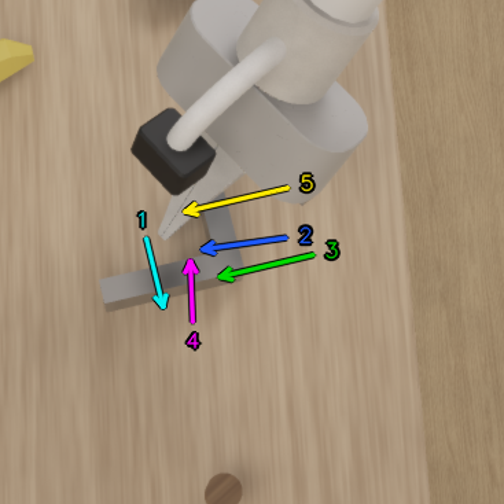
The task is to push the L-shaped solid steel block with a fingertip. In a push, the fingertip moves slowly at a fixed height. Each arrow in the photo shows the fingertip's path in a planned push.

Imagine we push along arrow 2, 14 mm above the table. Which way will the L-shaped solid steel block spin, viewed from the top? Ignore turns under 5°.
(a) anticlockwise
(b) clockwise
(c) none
c
